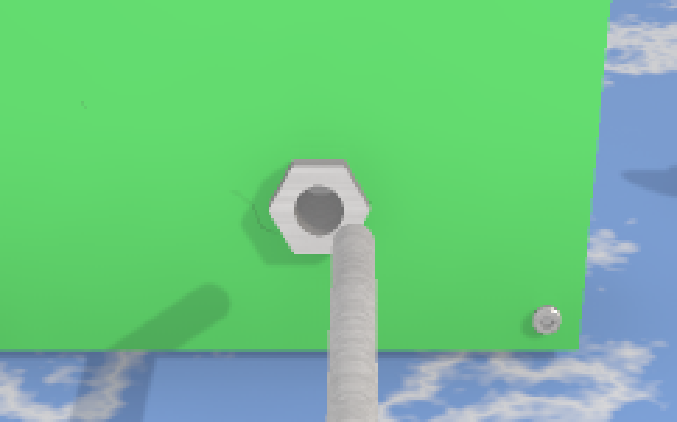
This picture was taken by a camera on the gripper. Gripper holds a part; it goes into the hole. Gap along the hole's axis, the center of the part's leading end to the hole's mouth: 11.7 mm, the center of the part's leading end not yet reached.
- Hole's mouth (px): (319, 211)
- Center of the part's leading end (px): (353, 244)
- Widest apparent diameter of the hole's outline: 50 px
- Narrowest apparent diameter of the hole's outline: 49 px
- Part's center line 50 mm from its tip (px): (352, 403)
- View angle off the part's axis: 22°
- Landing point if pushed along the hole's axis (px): (353, 213)
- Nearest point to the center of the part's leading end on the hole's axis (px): (317, 241)
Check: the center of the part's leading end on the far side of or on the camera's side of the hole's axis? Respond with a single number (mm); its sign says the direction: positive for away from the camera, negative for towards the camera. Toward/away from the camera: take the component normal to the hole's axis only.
+0.3
